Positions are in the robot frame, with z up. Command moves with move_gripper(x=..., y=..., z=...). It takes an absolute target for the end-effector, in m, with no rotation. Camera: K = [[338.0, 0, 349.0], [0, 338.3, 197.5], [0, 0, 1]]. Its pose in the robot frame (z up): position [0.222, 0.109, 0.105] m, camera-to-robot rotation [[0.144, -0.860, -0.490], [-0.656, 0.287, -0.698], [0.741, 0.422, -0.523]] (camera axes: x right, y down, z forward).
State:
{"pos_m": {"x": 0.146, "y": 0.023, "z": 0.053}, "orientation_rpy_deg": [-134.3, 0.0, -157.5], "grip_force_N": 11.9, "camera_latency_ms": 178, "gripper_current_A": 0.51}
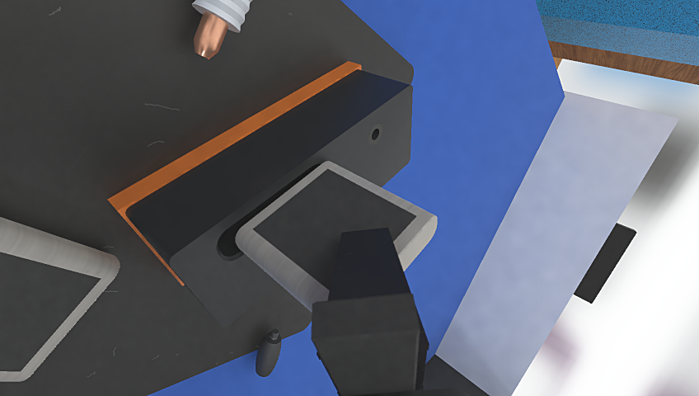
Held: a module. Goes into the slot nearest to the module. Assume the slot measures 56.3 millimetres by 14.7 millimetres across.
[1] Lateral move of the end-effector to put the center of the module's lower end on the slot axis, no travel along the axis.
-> move_gripper(x=0.144, y=0.028, z=0.053)
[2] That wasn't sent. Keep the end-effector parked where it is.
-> move_gripper(x=0.146, y=0.023, z=0.053)
